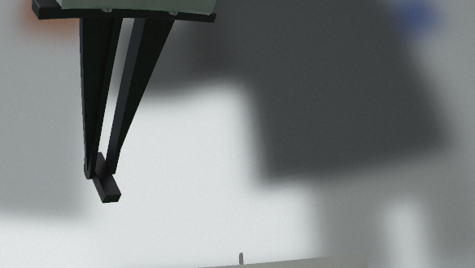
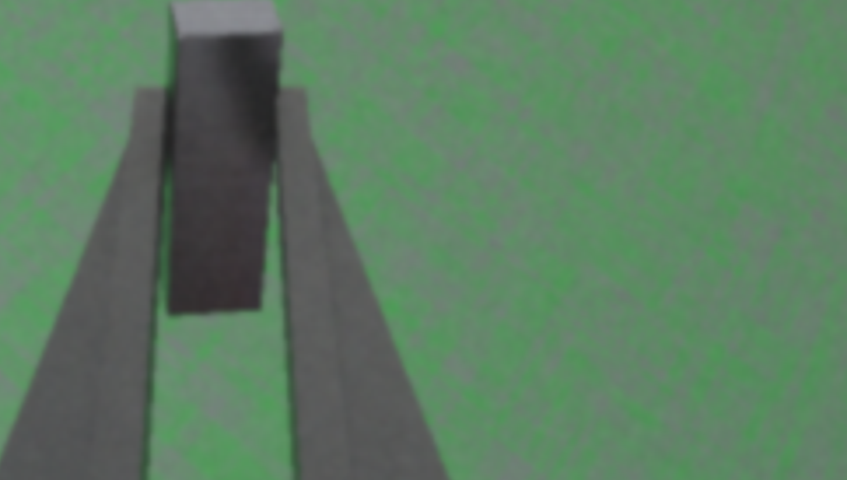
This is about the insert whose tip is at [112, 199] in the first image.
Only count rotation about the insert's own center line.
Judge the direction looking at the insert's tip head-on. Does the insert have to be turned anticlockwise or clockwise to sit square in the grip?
anticlockwise
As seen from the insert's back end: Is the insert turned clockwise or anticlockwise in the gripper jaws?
anticlockwise
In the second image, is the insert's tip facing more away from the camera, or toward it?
away
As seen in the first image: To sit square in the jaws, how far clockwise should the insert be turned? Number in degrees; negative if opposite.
-9
